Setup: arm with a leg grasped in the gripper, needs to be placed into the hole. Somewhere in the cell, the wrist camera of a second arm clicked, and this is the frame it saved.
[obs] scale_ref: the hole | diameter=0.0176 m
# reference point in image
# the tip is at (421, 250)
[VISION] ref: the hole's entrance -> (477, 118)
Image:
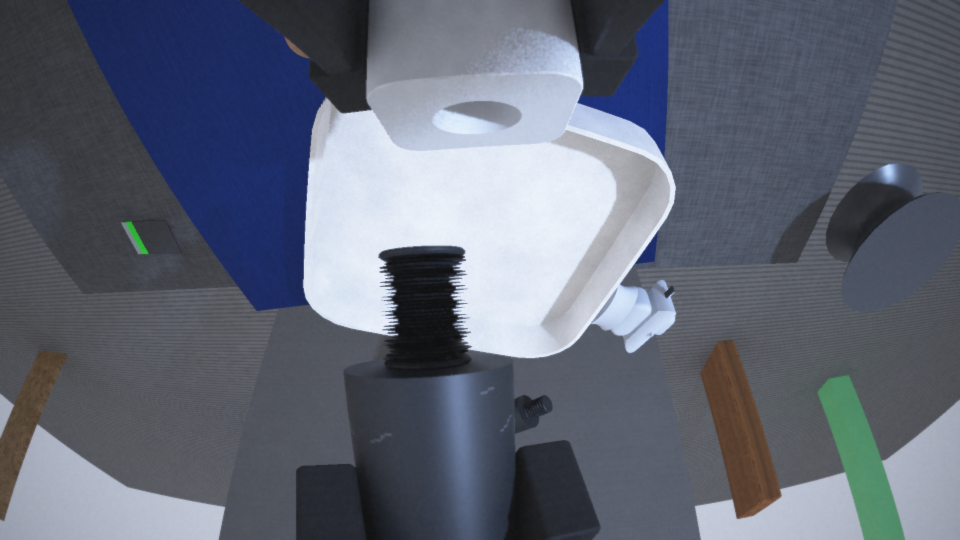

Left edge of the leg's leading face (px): (381, 253)
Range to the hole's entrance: 9.5 cm
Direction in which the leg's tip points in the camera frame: [-0.06, -1.00, 0.04]
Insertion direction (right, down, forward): [-0.06, -1.00, 0.04]
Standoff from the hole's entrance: 25.9 mm
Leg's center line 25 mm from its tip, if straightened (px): (430, 391)
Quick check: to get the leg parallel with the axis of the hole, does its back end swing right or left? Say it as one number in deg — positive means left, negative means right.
0
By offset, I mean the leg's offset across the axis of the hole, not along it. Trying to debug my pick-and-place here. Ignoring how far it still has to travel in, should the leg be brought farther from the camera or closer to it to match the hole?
Farther
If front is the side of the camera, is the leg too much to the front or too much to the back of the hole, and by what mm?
Too much to the front, 4.5 mm.
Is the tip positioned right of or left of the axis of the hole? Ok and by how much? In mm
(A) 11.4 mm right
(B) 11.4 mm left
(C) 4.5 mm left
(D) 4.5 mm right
B
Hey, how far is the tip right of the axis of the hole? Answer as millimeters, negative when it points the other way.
-11.4
